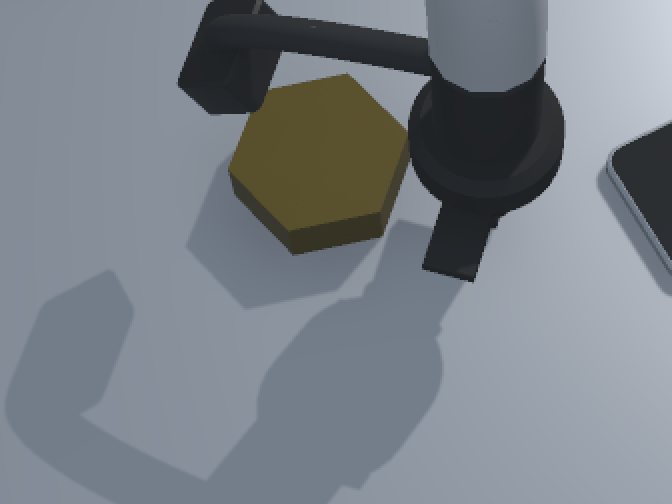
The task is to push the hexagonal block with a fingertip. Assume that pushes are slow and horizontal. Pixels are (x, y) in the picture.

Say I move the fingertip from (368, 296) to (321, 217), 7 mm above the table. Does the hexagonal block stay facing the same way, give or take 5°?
No
